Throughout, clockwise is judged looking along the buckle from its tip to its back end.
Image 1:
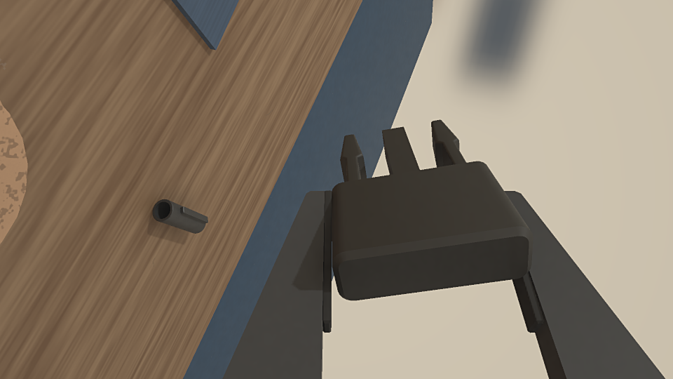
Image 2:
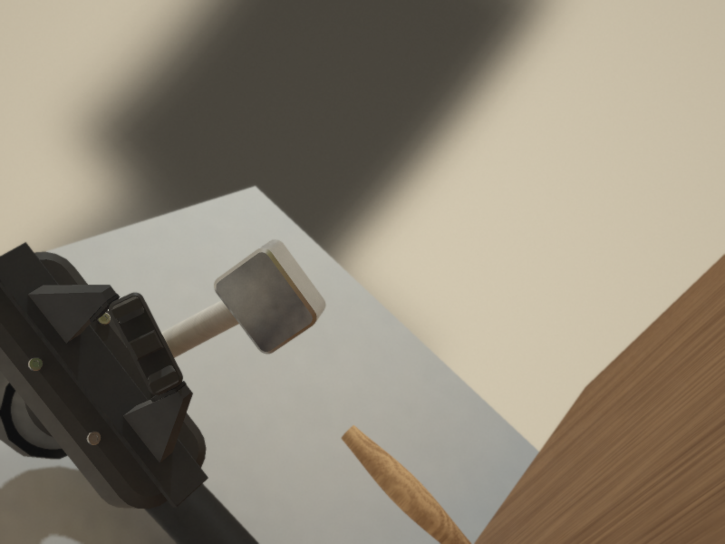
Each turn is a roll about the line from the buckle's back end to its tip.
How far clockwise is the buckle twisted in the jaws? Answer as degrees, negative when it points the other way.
10
